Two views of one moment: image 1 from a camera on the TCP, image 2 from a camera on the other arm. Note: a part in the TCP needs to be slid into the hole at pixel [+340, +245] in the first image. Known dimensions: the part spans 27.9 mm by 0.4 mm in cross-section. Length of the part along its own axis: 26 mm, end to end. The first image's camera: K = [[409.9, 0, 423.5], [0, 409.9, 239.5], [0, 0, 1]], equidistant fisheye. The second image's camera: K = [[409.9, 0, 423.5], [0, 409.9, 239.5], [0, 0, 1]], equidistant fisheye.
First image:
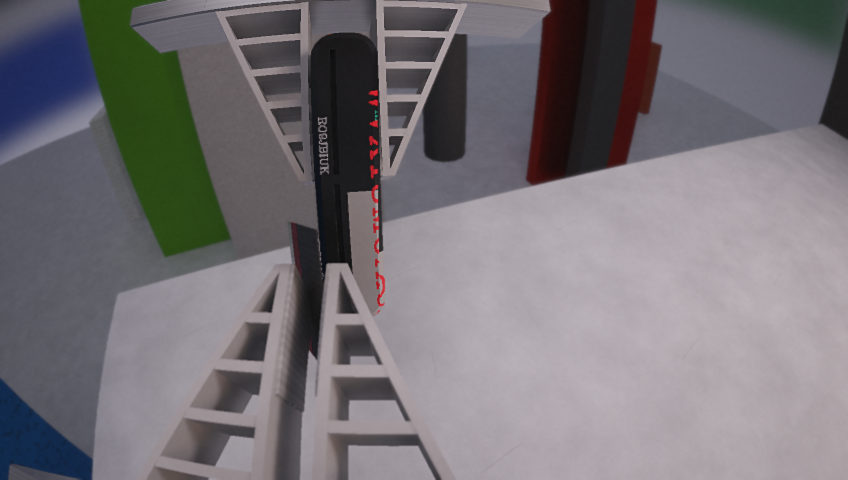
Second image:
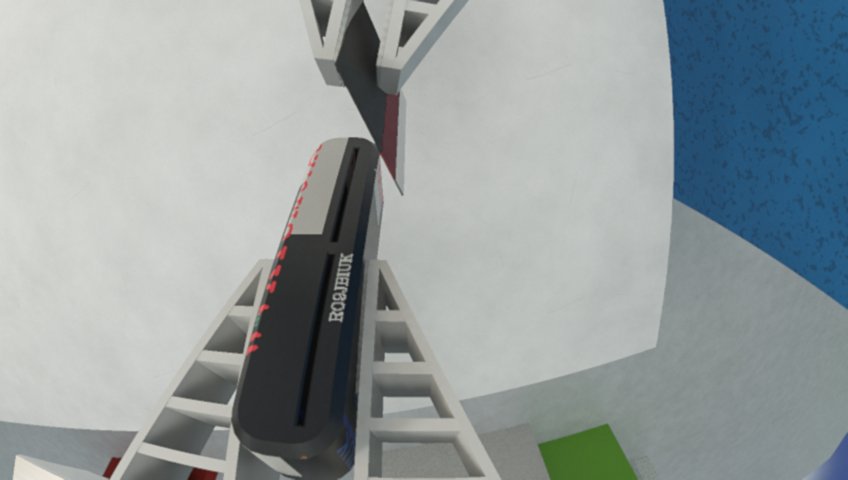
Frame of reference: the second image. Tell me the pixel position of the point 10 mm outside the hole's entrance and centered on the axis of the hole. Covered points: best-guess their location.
[339, 142]
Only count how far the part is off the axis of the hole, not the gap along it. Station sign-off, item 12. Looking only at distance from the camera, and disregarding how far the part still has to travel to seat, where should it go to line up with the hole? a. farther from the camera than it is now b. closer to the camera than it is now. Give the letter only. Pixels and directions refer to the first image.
b
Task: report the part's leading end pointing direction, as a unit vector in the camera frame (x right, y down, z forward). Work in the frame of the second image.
[0.29, 0.57, 0.77]
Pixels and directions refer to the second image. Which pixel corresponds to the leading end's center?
[404, 142]
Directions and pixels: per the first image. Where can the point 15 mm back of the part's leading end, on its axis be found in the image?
[310, 298]
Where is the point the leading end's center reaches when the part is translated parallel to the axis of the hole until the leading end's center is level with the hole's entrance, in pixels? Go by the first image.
[297, 273]
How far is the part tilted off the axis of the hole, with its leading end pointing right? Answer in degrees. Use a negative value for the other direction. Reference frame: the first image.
-15
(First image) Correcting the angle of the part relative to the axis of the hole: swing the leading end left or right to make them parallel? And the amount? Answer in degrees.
15° right
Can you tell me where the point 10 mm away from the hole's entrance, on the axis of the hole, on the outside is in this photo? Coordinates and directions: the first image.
[341, 259]
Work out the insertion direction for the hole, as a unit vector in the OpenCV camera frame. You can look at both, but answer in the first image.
[-0.21, -0.27, 0.94]
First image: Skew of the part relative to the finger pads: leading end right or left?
Left
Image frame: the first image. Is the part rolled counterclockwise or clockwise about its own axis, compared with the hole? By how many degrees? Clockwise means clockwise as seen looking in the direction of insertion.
0°
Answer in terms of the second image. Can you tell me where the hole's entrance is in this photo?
[346, 187]
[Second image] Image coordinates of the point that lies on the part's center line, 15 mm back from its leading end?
[375, 78]
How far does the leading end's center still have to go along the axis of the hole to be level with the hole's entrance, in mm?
6.2 mm
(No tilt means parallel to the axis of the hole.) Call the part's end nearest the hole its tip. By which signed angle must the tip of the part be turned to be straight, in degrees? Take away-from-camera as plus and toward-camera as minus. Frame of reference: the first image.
-12°
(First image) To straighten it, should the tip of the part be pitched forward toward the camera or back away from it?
The tip should be pitched forward toward the camera.
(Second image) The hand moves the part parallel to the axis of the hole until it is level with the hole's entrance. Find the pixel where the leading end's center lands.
[405, 168]
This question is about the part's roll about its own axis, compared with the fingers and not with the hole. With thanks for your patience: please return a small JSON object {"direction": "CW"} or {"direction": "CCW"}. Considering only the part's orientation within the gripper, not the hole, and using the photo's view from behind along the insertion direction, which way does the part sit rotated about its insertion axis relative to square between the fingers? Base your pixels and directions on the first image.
{"direction": "CCW"}
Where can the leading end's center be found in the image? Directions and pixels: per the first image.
[295, 283]
